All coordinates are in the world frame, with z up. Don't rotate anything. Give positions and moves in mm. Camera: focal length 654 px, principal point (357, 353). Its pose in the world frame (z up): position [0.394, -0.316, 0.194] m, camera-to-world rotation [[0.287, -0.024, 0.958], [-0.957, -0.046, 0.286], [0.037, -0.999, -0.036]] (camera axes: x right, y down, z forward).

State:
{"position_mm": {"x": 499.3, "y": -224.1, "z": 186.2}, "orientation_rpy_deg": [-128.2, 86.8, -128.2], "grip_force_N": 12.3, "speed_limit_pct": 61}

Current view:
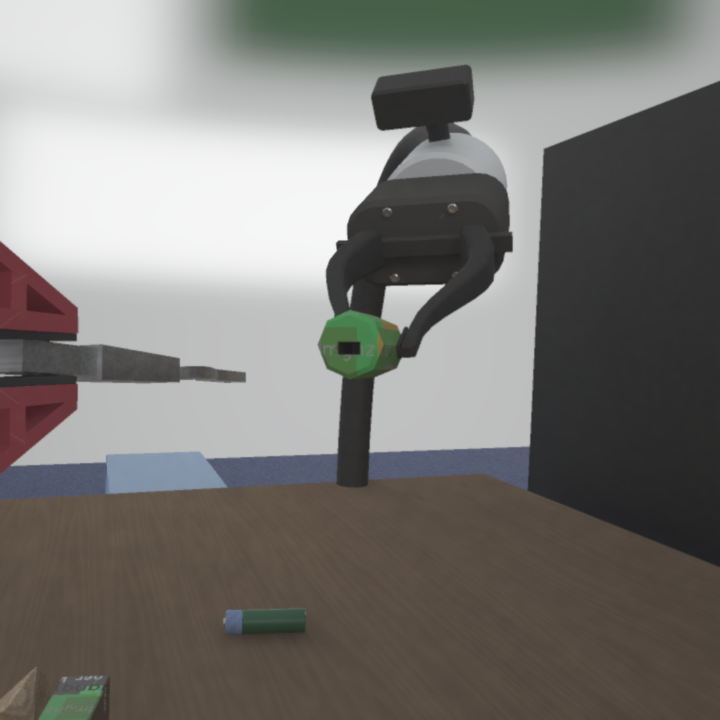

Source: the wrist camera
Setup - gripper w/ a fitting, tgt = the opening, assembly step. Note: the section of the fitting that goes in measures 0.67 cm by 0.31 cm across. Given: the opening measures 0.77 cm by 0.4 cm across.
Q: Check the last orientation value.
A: [-128.2, 86.8, -128.2]

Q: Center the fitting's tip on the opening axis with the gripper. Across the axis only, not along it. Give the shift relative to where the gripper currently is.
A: {"x": 0.4, "y": -27.6, "z": 10.8}

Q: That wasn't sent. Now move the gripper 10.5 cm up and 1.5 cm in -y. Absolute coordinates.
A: {"x": 499.3, "y": -239.1, "z": 291.2}
